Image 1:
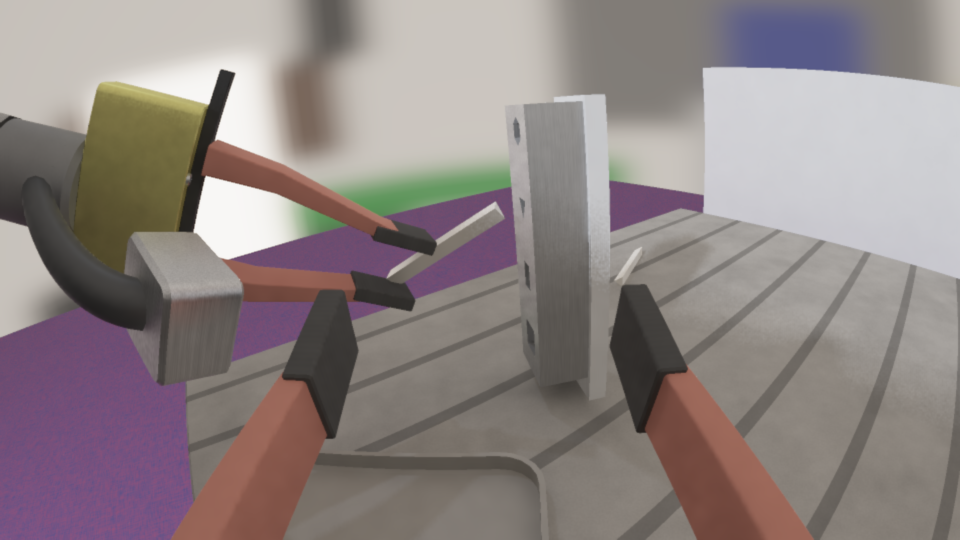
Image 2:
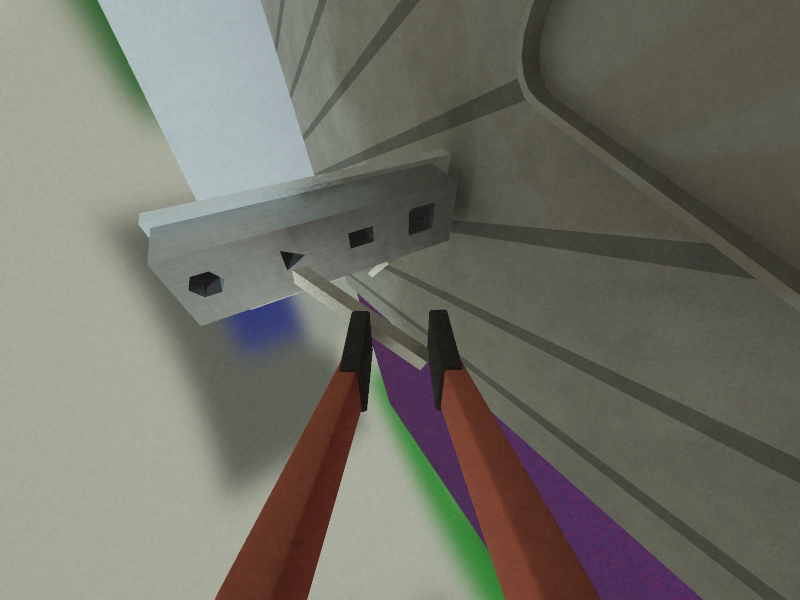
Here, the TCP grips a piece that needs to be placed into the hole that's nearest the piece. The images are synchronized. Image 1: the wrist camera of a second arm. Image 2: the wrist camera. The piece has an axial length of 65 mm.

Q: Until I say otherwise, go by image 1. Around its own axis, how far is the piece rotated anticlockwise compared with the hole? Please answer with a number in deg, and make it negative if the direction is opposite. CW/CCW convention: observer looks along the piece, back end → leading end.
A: -3

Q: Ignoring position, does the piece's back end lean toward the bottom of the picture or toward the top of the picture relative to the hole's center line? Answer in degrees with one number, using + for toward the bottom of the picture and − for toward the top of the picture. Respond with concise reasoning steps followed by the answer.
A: Leading end at (498, 209)
50 mm back along its center line: (414, 263)
If it were straight, that would be at (389, 224)
The difference has a component of 44.0 px toward the bottom of the picture
At about 2.13 px/mm, that's 44.0 / 2.13 = 20.7 mm
Its back end leans asin(20.7 / 50) = 24° that way, so its leading end points toward the top of the picture
Answer: 24

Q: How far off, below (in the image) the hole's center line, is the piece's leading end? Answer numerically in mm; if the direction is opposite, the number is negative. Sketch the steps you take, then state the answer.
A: Leading end at (498, 209), hole at (522, 206)
Gap along the axis ≈ 11.4 mm
Pushed straight in, it lands at (522, 206)
Its miss has a component of 0.5 px toward the bottom of the picture
Scale that way ≈ 2.17 px/mm
Offset = 0.5 / 2.17 = 0.2 mm
Answer: 0.2

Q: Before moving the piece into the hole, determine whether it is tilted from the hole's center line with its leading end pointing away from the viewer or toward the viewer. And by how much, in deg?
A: 24 deg toward
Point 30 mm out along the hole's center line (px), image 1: (458, 214)
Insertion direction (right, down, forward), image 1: [0.98, -0.15, 0.12]
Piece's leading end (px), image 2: (298, 273)
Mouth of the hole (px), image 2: (291, 259)
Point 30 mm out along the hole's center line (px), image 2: (310, 302)
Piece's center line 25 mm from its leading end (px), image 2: (345, 305)
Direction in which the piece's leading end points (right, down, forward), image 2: [-0.83, -0.55, 0.13]
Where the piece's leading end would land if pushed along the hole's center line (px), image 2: (291, 258)

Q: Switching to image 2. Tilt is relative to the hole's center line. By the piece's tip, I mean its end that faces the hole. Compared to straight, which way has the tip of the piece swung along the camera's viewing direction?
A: Toward the camera

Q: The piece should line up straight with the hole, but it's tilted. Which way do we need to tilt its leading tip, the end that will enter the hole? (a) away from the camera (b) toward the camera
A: a
